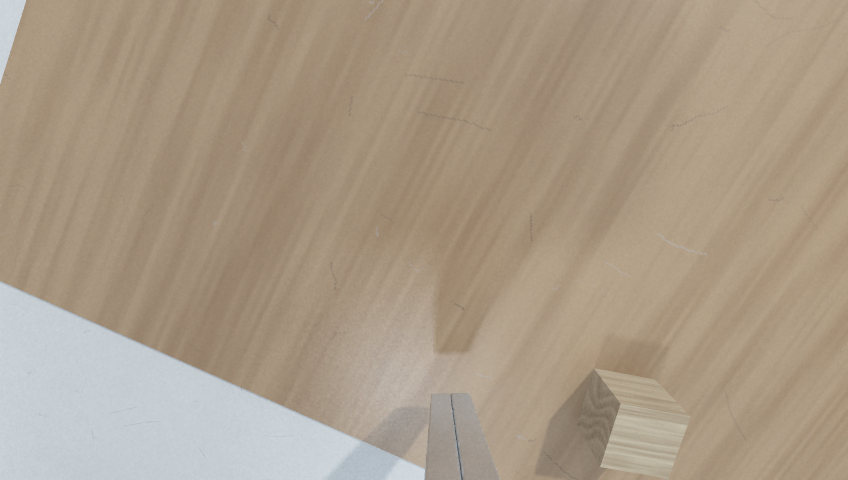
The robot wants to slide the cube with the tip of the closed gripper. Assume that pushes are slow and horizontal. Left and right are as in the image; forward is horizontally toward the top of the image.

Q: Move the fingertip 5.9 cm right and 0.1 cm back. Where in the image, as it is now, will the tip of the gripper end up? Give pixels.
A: [626, 400]

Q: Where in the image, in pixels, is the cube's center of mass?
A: [629, 420]

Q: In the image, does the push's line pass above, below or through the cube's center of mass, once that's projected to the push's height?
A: Above it

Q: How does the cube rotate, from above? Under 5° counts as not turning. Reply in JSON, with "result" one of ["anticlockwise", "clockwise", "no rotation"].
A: {"result": "clockwise"}
